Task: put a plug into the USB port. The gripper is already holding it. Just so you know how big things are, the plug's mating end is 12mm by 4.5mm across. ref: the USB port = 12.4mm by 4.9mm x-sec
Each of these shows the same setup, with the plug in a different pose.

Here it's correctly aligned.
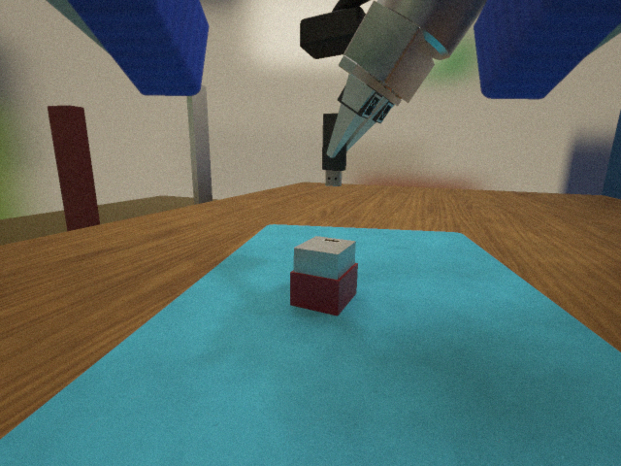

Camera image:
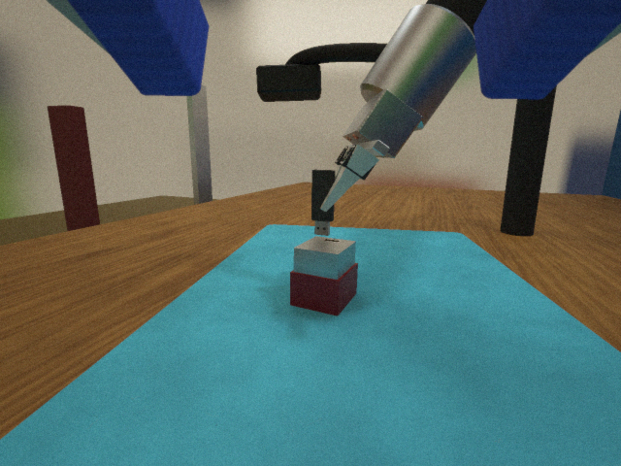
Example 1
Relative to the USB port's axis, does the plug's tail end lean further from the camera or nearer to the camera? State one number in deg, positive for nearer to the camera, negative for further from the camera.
0.0

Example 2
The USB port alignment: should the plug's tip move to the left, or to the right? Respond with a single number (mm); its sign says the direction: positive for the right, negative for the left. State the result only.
8.0

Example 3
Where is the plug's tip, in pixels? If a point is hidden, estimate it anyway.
[322, 234]

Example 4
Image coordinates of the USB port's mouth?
[331, 240]

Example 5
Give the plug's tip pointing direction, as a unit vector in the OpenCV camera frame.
[-0.01, 0.97, 0.24]

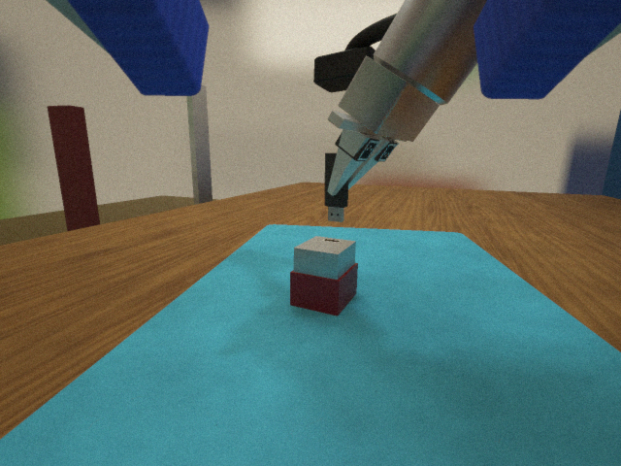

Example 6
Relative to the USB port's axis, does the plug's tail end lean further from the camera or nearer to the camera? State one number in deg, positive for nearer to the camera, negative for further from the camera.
1.1

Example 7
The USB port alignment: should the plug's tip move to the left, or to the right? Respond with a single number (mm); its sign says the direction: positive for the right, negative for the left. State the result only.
-2.8

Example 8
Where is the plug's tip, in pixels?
[335, 221]

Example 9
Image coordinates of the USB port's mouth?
[331, 240]

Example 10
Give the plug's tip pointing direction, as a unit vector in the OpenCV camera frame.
[0.00, 0.97, 0.25]

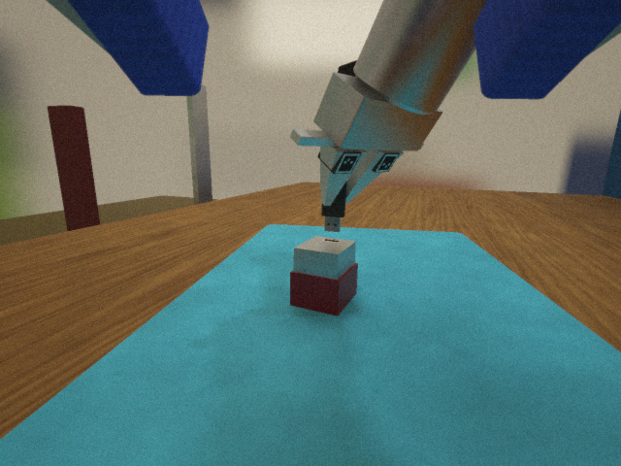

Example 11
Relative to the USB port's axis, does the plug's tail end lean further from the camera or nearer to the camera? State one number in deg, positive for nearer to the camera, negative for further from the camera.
-4.8

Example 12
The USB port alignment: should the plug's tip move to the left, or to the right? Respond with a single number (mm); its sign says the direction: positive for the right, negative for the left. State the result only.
-0.2

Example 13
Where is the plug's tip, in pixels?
[332, 231]

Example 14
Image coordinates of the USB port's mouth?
[331, 240]

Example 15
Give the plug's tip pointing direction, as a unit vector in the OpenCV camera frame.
[-0.05, 0.99, 0.16]

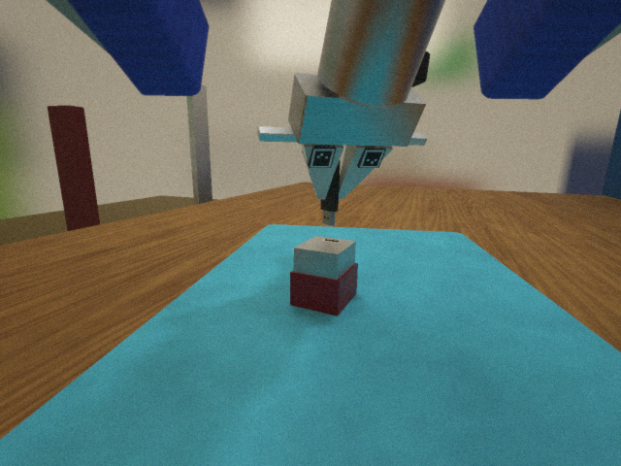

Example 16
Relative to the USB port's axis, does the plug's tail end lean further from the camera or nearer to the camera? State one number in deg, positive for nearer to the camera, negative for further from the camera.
-1.4

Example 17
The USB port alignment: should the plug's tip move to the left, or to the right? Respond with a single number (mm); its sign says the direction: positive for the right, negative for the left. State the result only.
3.0

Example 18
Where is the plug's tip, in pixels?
[328, 224]

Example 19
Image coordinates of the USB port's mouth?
[331, 240]

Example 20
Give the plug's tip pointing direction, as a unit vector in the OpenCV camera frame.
[-0.03, 0.98, 0.21]

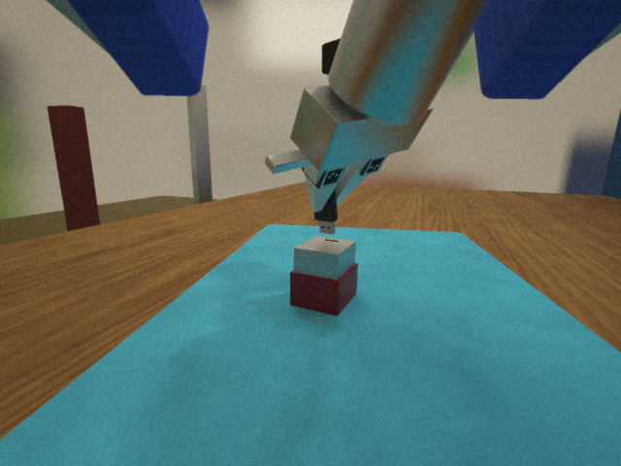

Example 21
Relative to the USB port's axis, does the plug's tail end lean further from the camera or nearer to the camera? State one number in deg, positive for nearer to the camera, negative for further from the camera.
14.3

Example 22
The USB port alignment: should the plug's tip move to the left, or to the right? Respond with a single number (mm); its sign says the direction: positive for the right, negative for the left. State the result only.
3.3

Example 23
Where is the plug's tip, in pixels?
[327, 232]

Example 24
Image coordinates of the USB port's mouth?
[331, 240]

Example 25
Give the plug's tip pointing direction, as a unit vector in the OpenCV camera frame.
[0.12, 0.88, 0.46]

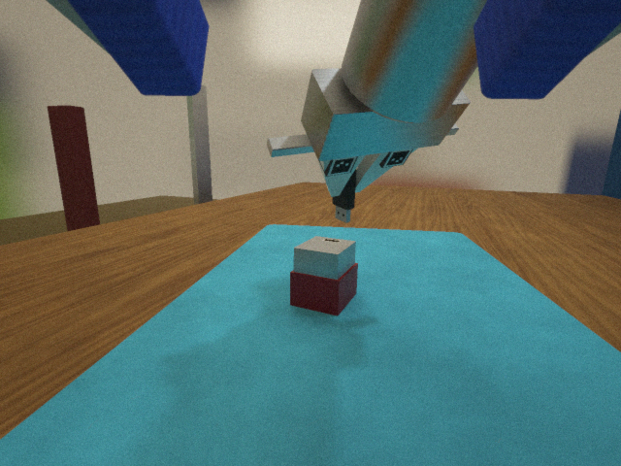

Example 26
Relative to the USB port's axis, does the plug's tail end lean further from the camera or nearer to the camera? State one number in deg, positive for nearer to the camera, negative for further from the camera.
15.4

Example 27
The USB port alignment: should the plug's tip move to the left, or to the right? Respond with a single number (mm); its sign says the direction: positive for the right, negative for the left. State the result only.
-8.1

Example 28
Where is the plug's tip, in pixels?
[342, 219]

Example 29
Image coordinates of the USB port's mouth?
[331, 240]

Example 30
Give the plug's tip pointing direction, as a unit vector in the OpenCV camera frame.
[0.01, 0.88, 0.48]

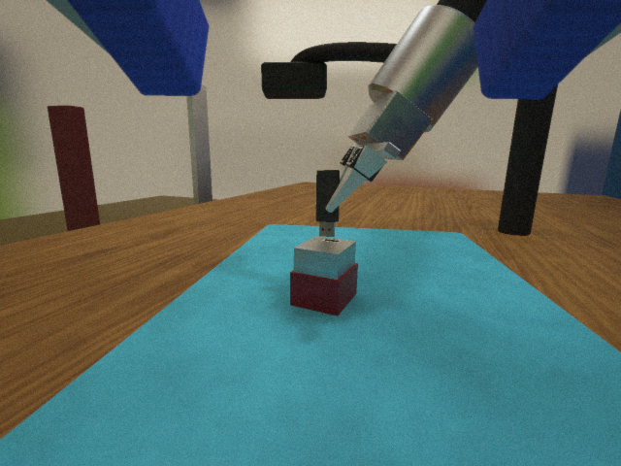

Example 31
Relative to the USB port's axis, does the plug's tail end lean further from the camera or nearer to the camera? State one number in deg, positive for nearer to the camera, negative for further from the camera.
-9.4

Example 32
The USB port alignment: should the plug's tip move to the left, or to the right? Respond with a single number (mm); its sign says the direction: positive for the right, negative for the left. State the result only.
3.9

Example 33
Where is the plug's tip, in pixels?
[327, 236]

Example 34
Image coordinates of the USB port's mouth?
[331, 240]

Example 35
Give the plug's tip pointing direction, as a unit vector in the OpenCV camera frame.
[-0.01, 1.00, 0.07]
